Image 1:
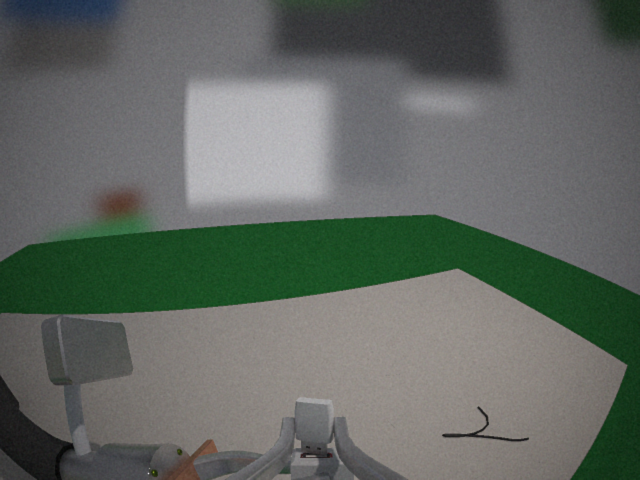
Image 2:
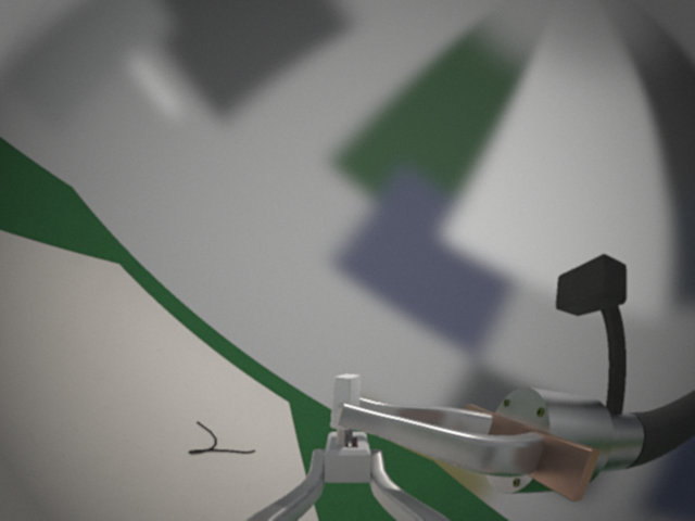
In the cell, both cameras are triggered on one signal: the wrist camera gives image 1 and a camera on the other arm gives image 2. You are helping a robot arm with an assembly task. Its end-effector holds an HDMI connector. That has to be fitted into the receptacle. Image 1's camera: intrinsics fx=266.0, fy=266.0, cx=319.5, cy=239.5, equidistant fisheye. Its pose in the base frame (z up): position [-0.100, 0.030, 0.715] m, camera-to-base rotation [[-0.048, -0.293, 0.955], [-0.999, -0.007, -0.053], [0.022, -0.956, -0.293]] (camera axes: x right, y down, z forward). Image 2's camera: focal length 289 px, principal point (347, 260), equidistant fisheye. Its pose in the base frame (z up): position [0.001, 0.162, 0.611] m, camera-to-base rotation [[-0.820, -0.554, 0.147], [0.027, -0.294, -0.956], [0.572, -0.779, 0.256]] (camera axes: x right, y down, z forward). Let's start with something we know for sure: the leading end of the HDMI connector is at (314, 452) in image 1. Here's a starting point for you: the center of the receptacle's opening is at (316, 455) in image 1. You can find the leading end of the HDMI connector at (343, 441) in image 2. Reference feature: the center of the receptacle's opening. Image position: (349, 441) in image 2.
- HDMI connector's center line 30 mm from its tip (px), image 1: (314, 405)
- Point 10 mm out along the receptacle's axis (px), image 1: (316, 439)
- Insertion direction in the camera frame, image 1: [0.01, 0.95, -0.31]
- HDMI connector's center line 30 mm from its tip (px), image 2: (347, 381)
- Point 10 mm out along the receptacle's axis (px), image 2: (349, 422)
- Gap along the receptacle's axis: 0.4 mm
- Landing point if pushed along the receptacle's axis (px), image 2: (343, 442)
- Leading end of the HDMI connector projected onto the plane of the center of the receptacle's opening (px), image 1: (314, 452)

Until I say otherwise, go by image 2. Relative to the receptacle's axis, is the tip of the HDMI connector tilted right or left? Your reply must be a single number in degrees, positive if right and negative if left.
-4

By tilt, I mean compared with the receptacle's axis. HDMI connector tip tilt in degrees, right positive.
-4

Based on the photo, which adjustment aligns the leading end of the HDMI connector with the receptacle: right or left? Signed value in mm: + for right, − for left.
2.7

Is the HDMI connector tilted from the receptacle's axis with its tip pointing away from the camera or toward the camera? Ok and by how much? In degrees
0°

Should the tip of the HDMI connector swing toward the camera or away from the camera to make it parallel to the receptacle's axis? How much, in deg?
0°

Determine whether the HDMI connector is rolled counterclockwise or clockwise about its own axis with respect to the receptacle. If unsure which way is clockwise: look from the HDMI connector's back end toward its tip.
Clockwise

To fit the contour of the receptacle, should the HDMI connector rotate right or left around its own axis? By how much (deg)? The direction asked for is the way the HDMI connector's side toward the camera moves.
Right, 17°

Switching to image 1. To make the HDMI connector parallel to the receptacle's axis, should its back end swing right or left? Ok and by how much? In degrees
0°
